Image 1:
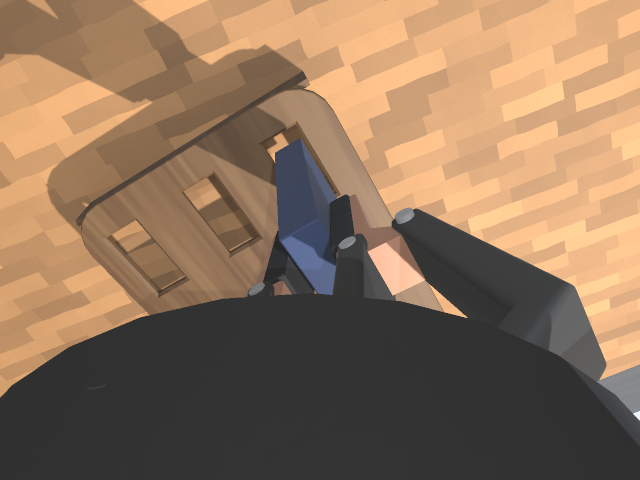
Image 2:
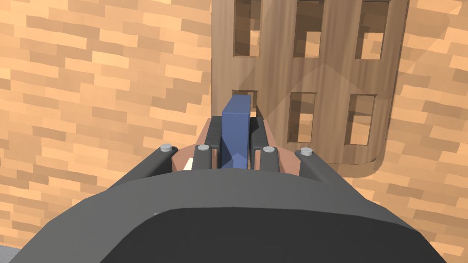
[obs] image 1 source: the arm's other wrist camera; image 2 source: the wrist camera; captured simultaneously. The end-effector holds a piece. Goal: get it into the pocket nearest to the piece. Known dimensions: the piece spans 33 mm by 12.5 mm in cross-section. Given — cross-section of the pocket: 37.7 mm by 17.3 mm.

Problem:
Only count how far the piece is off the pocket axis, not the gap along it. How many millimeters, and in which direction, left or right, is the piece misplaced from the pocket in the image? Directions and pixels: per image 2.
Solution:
1.9 mm, left
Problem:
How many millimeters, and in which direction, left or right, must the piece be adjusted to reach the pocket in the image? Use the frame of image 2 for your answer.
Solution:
1.9 mm, right
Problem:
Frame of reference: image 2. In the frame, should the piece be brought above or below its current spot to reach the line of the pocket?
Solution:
Below
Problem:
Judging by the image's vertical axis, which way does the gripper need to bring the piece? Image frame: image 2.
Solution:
Down
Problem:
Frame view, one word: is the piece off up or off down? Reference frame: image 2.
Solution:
up
